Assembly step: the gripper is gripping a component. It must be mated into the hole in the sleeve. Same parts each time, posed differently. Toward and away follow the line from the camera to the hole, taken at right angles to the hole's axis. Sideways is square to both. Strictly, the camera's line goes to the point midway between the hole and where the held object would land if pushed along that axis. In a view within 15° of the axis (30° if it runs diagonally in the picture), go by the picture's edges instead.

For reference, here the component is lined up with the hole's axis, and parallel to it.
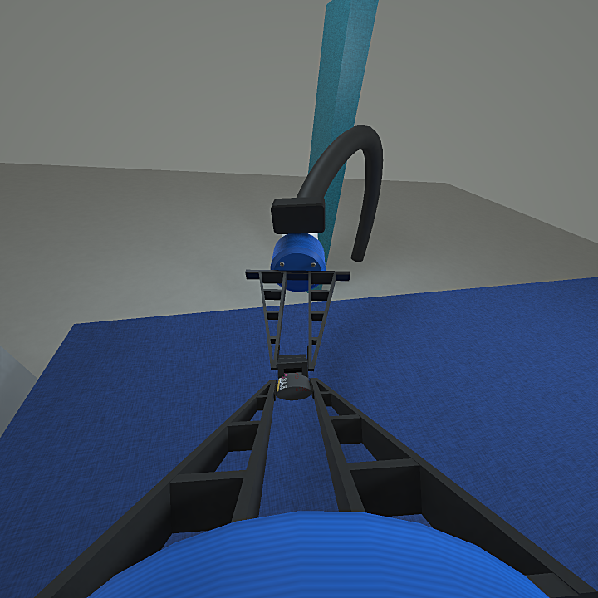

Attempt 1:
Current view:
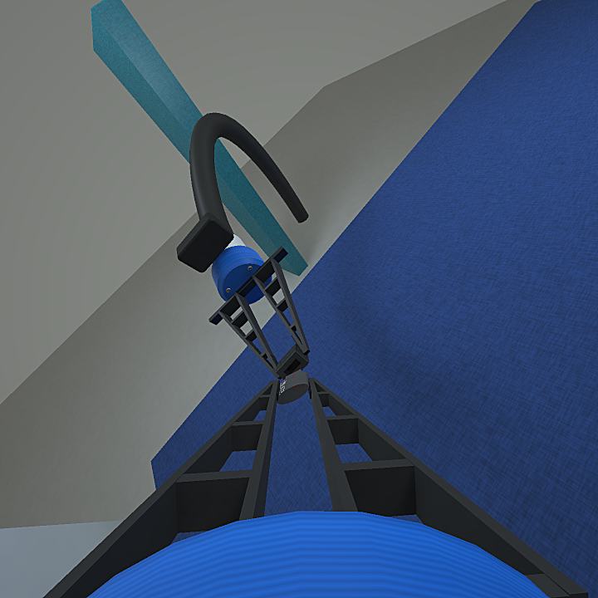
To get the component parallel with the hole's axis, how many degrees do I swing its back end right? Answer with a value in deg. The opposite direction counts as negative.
1
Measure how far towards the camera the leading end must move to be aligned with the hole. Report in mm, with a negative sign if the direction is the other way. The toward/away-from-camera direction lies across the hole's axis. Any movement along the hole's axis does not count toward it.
1.6
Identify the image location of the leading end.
(294, 374)
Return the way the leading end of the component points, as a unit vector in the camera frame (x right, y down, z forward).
[0.01, -0.01, 1.00]
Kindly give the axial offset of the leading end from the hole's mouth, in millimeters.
9.8

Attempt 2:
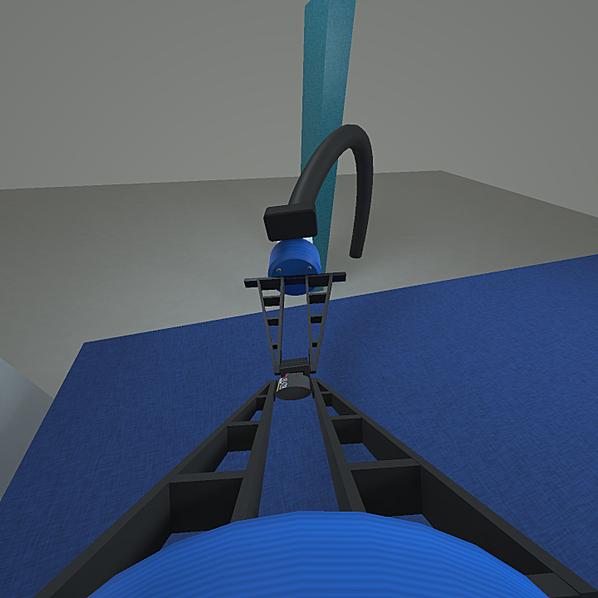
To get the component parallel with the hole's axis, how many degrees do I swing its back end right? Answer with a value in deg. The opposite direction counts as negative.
2
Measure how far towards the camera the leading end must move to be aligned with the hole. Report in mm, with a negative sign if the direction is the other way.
-4.6
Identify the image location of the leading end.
(294, 375)
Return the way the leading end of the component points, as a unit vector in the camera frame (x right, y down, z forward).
[0.01, 0.01, 1.00]
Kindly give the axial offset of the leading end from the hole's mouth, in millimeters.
14.5

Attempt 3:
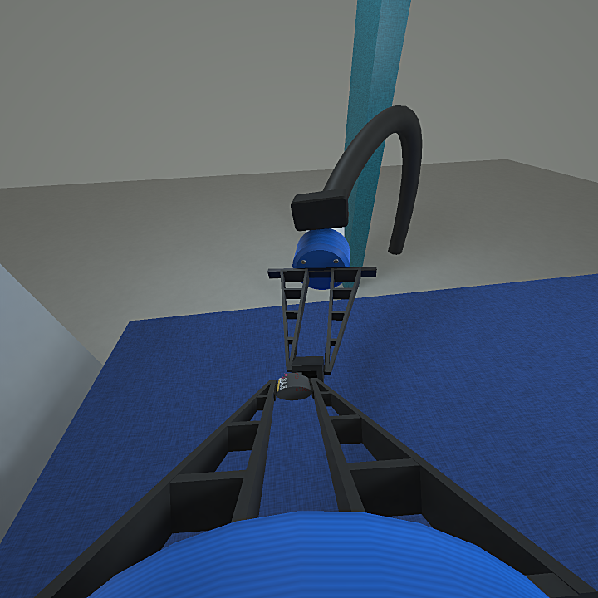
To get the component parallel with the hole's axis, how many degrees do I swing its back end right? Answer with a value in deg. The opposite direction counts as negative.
-9
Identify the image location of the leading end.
(293, 375)
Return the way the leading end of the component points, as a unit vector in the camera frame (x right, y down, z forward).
[-0.04, 0.01, 1.00]
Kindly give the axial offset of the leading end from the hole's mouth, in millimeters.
2.8

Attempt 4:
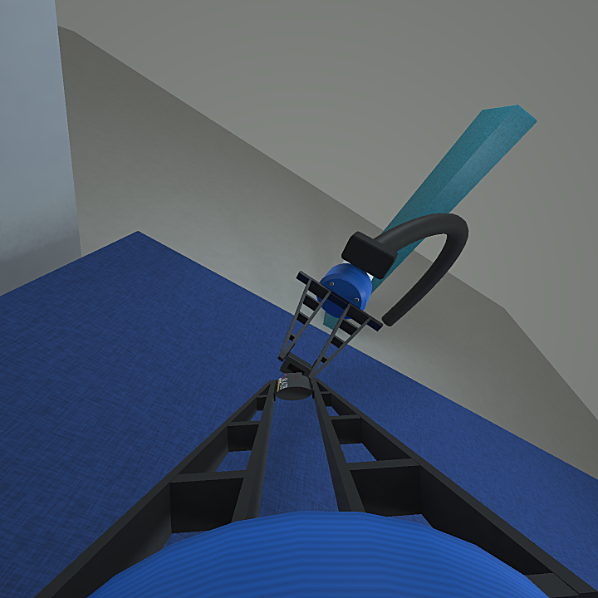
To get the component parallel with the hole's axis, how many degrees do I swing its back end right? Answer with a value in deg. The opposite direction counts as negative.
-3
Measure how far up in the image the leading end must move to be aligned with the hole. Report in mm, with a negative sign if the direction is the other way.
-0.9
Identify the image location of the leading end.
(293, 375)
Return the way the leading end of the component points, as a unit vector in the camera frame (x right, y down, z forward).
[-0.04, 0.01, 1.00]
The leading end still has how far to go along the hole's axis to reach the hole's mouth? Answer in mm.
Can't tell exactly from nearly end-on: roughly 17 to 37 mm. A look from the side would help.

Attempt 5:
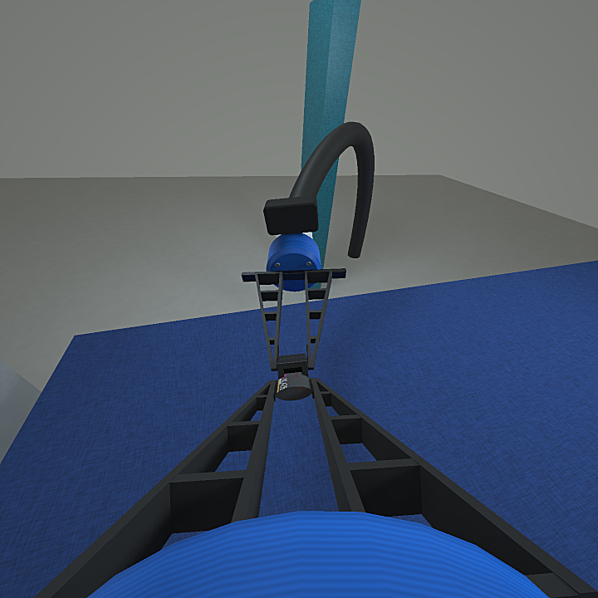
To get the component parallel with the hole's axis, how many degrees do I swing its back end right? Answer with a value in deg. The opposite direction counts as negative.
0
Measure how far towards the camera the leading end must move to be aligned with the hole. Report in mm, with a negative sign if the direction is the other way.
0.0
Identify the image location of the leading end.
(293, 375)
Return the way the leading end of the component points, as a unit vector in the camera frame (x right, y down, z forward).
[-0.04, 0.01, 1.00]
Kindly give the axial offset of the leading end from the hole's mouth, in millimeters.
8.8

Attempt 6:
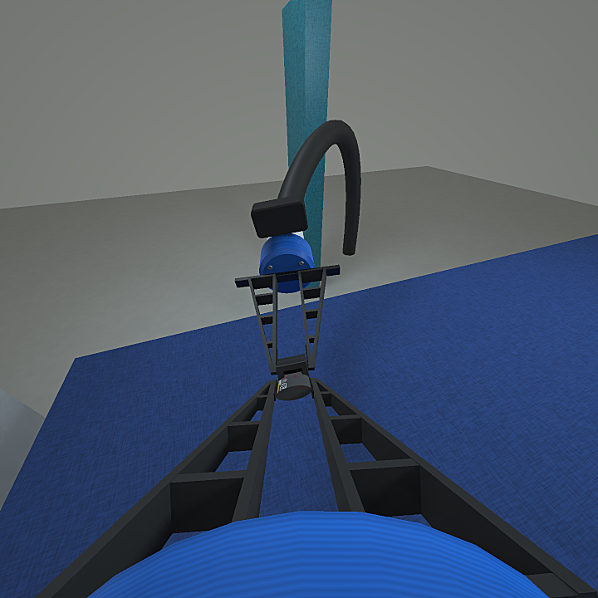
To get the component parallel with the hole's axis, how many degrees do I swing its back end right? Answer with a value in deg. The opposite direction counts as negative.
0
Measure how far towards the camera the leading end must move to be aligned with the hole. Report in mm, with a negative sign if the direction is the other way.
0.3
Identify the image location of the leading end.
(293, 375)
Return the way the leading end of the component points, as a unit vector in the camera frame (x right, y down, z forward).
[-0.03, 0.03, 1.00]
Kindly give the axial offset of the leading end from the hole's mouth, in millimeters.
4.5

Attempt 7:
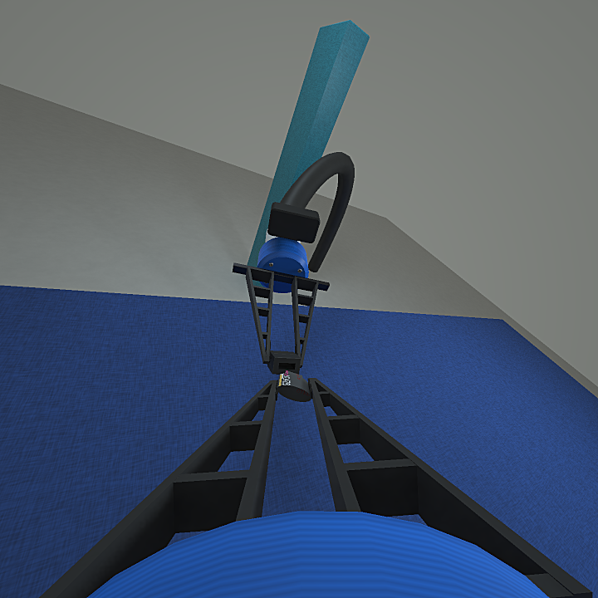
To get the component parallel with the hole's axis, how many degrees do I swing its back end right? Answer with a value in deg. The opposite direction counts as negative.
15
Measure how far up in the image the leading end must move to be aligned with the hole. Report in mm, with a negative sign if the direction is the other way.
-1.1
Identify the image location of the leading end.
(293, 375)
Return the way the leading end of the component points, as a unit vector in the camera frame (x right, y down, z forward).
[-0.04, 0.01, 1.00]
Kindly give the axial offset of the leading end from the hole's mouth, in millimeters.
24.5
